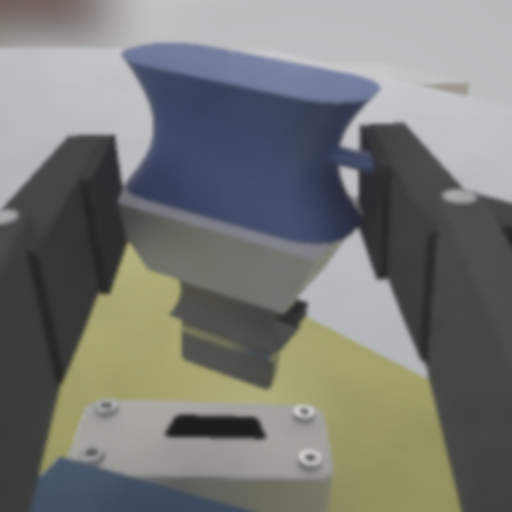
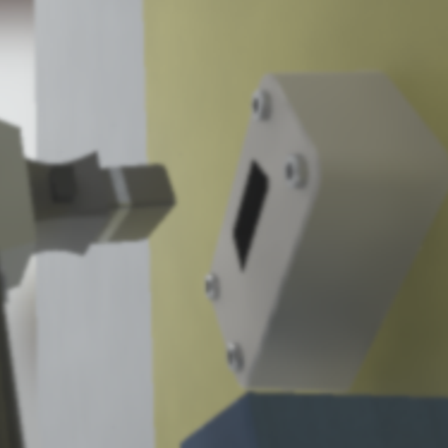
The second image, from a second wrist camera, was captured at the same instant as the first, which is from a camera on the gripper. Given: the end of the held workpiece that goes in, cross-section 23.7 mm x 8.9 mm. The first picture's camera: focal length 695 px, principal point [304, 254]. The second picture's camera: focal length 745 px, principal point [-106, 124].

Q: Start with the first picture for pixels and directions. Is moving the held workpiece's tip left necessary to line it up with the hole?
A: yes
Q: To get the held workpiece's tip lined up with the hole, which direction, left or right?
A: left
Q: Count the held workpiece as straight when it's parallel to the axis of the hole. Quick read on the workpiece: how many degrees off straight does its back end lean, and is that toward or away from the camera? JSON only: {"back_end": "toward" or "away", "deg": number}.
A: {"back_end": "toward", "deg": 6}
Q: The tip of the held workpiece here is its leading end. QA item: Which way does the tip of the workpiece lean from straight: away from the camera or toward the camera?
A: The tip leans 6° away from the camera.
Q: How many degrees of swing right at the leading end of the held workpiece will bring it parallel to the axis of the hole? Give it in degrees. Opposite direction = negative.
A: 0
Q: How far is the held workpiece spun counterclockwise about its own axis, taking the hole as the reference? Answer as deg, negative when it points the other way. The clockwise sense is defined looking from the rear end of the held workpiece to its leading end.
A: -28
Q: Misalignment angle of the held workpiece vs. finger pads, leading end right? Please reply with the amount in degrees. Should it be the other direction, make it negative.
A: -6
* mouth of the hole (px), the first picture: [216, 426]
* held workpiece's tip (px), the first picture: [232, 365]
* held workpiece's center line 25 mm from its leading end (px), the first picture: [237, 272]
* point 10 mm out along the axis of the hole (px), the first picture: [218, 391]
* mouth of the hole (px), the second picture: [248, 213]
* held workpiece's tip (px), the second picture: [156, 201]
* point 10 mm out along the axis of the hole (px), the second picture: [194, 213]
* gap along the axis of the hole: 17 mm
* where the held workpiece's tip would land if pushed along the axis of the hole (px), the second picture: [252, 202]
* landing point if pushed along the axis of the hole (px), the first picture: [229, 427]
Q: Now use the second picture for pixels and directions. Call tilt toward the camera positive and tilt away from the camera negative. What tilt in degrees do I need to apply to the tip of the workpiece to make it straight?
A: +4°
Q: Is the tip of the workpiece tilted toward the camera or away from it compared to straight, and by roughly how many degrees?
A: Away from the camera, 4°
